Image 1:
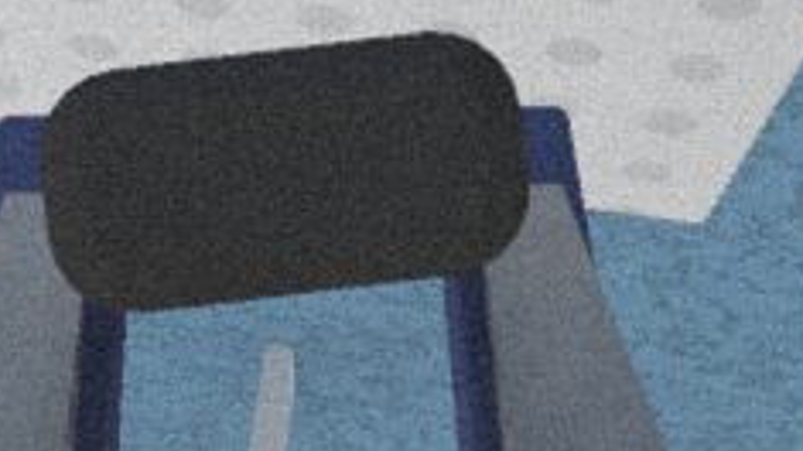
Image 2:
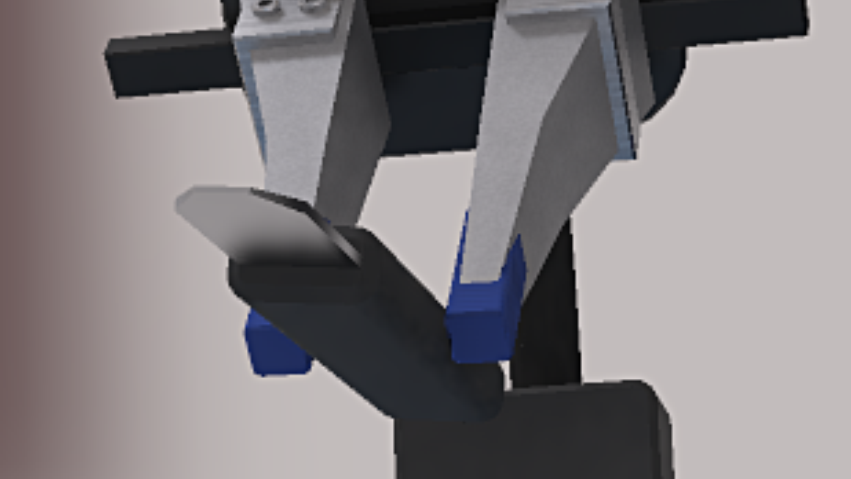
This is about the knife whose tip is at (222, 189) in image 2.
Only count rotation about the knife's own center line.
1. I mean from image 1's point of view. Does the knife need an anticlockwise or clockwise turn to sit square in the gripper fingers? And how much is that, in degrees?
6° clockwise
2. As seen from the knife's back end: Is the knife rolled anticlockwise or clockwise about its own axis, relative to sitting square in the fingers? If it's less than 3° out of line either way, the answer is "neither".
Anticlockwise
